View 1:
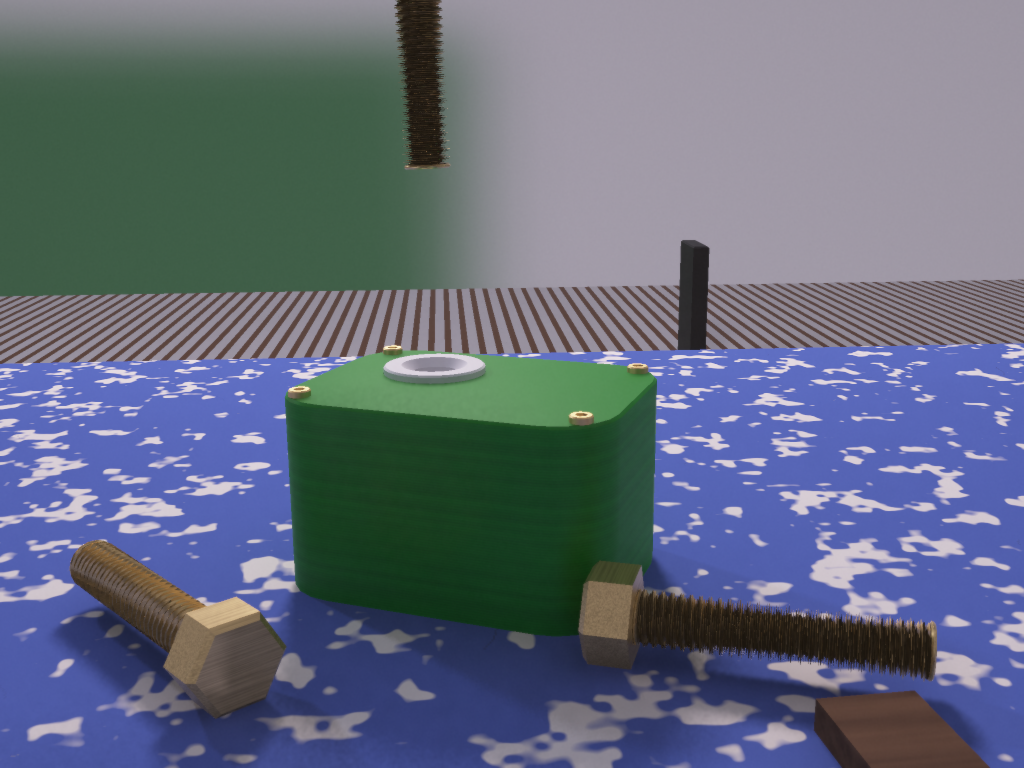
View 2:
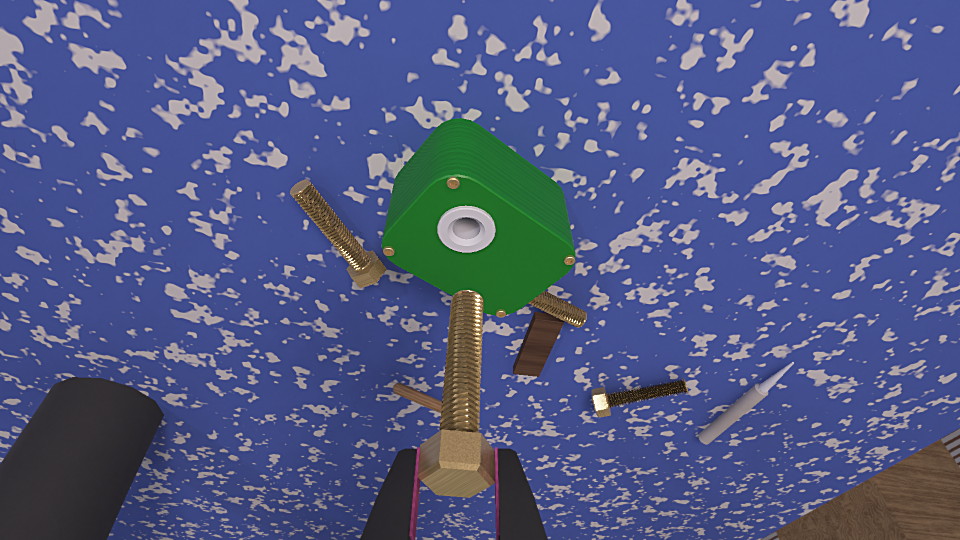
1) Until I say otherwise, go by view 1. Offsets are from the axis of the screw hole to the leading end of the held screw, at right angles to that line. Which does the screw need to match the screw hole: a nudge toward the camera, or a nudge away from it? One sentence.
It needs a nudge toward the camera.

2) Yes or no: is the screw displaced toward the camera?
No

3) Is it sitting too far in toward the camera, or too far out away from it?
Too far out away from it

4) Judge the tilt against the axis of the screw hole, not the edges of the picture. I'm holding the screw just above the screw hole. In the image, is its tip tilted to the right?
Yes

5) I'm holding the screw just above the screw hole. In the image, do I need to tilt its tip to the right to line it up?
No

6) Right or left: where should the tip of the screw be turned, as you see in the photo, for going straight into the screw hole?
left
